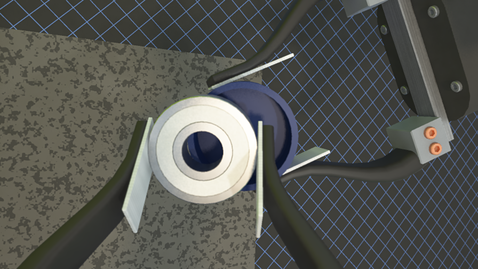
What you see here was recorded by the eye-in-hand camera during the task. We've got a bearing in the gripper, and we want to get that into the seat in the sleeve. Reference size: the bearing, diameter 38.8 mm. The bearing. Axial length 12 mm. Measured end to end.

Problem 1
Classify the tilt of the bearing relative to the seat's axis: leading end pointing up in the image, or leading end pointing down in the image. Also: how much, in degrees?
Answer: 0°
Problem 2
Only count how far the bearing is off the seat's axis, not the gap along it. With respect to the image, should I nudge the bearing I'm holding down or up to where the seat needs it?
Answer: up
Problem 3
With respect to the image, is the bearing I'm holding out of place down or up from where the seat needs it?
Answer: down
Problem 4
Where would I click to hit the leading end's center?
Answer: (206, 145)
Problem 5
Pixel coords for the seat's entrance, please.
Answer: (242, 137)
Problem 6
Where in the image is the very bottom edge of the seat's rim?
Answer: (242, 185)
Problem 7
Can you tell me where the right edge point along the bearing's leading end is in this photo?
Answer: (256, 145)
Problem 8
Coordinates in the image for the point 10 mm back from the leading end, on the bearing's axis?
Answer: (203, 150)
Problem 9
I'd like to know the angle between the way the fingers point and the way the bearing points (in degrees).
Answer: 40°
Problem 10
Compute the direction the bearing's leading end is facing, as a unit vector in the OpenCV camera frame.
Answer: [0.02, -0.16, 0.99]
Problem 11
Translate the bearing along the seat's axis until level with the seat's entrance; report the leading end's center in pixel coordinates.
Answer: (208, 142)
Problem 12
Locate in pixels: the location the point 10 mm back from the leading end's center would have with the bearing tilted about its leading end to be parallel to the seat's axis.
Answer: (203, 150)
